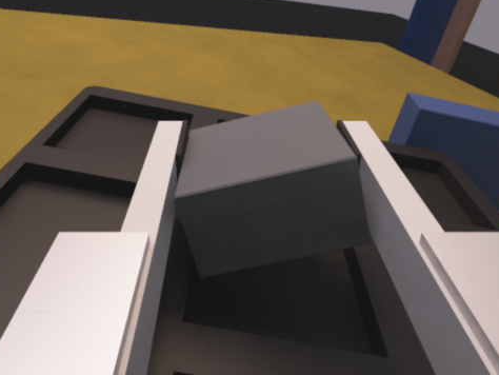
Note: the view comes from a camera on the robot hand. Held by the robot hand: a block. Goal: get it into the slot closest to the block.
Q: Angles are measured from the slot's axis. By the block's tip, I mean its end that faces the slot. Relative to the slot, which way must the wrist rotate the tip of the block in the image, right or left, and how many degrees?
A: Left, 25 degrees
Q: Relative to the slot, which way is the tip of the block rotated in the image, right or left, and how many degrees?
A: Right, 25 degrees
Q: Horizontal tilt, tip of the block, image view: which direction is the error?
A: Right
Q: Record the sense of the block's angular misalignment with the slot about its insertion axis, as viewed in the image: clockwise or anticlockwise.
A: anticlockwise
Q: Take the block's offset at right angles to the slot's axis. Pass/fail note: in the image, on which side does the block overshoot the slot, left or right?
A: Left
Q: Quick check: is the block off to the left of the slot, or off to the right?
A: It's off to the left.
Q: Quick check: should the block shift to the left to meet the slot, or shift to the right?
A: It should shift to the right.
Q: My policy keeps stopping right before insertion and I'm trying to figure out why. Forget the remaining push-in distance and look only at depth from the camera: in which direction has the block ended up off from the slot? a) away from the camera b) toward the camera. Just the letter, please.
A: a
